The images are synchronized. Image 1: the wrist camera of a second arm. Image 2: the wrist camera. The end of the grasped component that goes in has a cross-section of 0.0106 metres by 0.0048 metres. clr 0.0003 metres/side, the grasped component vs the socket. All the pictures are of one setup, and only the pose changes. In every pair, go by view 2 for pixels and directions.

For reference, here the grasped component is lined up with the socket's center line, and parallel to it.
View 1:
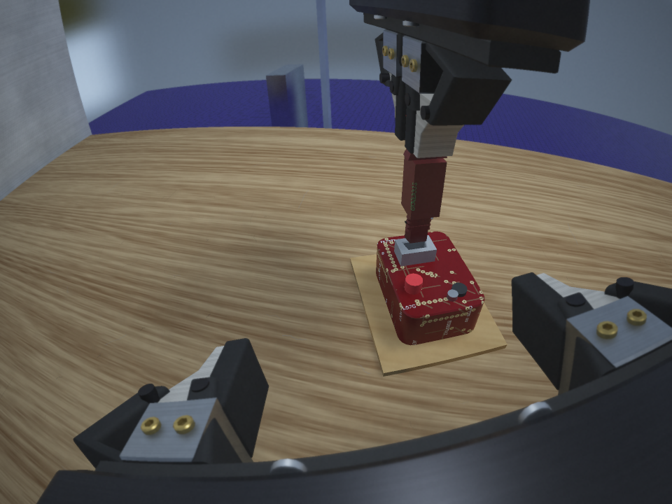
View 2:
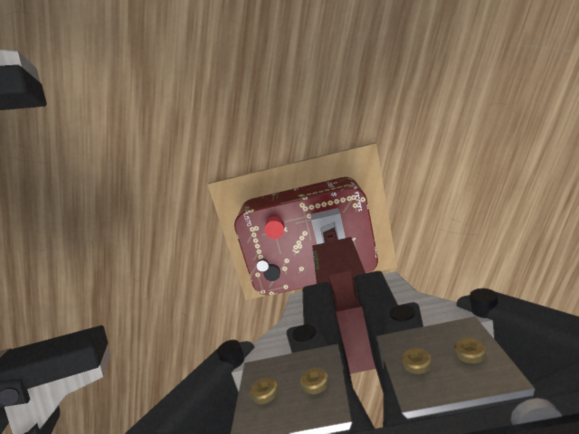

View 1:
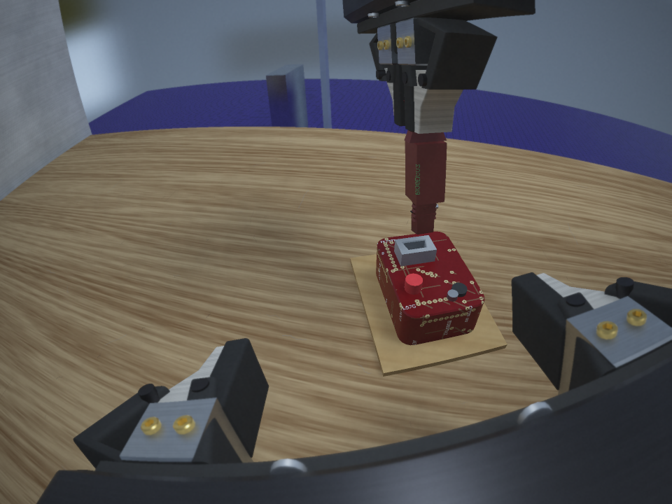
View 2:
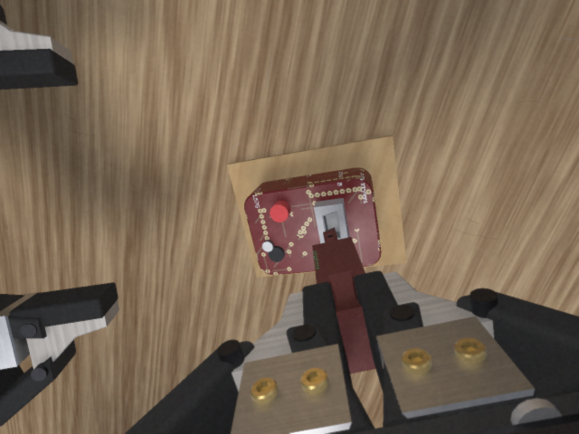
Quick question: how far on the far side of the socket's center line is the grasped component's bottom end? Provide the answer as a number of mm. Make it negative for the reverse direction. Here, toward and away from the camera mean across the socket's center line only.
3

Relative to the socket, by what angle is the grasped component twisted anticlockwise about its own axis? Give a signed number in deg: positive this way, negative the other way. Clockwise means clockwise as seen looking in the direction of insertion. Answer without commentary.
2

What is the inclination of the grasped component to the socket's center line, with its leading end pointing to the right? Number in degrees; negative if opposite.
-9
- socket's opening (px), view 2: (331, 226)
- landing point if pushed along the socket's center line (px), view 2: (332, 232)
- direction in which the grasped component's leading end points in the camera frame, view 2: [0.00, -0.32, 0.95]

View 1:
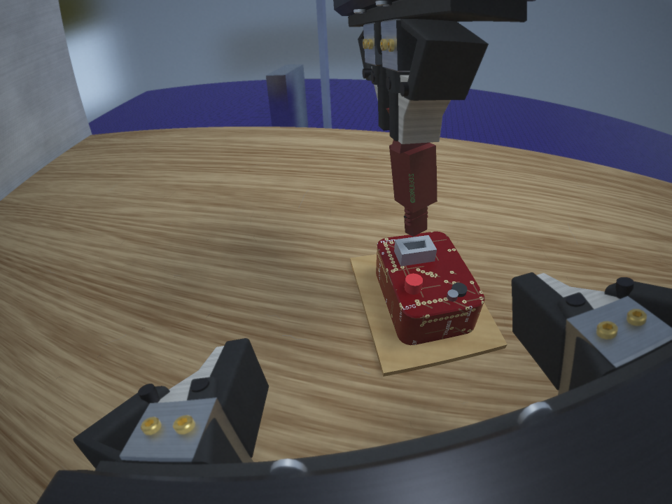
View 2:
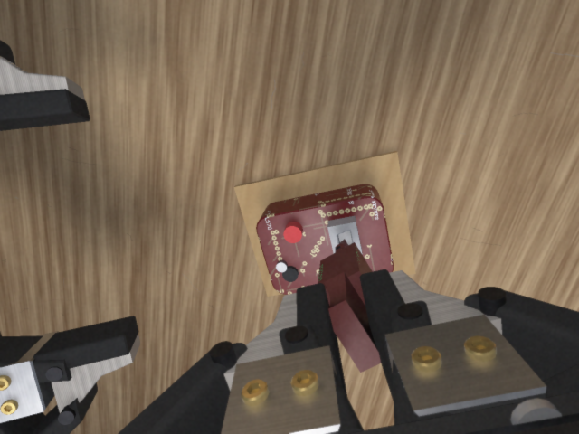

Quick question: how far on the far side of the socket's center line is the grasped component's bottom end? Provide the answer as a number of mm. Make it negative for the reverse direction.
0

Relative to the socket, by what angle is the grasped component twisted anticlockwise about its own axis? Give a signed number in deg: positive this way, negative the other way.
19

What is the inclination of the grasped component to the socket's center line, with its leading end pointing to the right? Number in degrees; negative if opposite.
-1
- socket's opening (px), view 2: (345, 244)
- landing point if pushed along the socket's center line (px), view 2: (345, 243)
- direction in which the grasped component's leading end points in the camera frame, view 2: [0.11, -0.23, 0.97]

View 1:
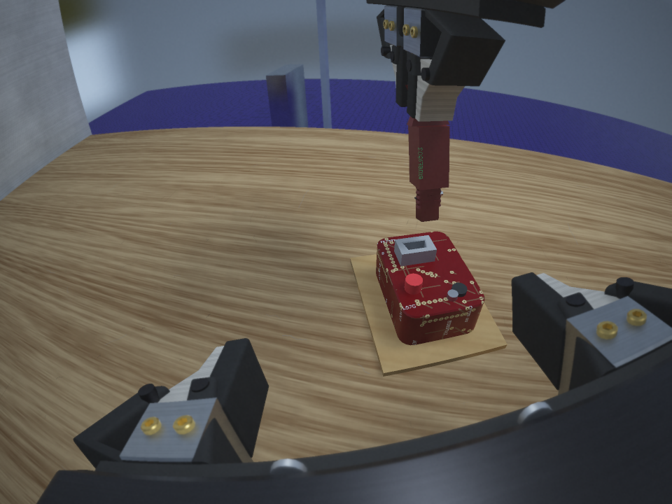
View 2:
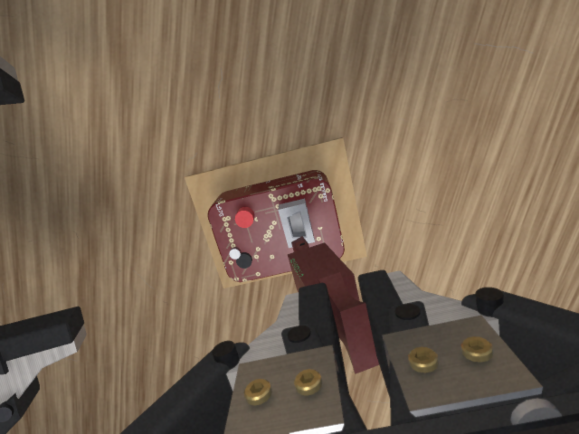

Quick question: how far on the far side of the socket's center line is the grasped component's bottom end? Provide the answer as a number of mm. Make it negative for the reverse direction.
5

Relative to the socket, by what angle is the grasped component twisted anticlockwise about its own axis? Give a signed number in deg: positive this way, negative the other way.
0

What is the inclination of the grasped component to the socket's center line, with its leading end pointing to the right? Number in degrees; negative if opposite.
-13
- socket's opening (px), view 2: (296, 226)
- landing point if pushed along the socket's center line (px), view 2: (299, 236)
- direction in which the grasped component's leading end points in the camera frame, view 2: [-0.22, -0.26, 0.94]

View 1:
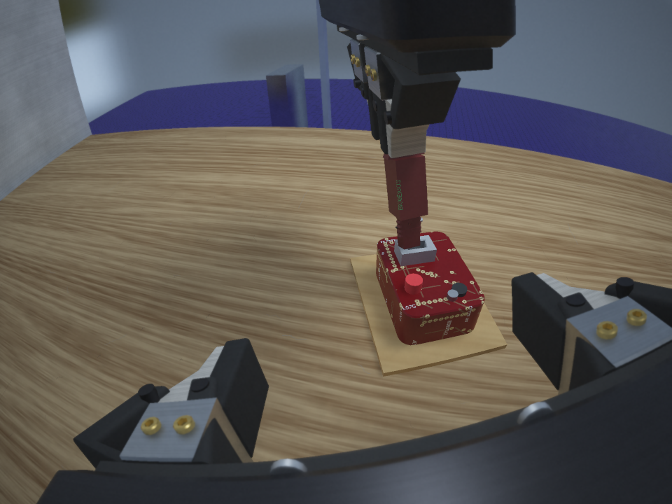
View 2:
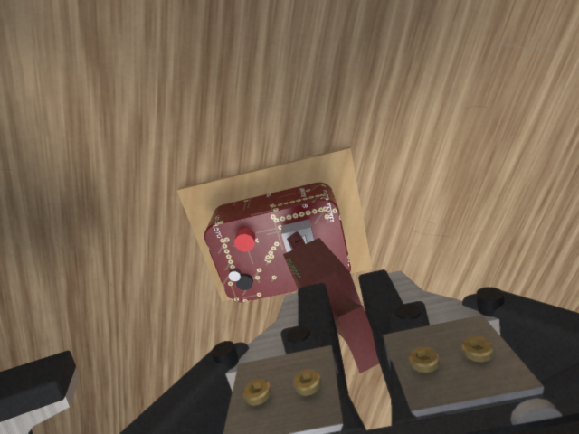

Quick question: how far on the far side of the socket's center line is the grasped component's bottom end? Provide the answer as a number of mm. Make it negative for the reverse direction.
-3

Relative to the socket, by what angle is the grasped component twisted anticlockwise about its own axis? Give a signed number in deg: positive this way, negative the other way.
6

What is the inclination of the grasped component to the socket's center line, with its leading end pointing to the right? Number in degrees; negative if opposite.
-13
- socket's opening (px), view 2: (301, 250)
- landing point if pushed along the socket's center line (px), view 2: (295, 243)
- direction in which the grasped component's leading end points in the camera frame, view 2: [-0.25, -0.30, 0.92]
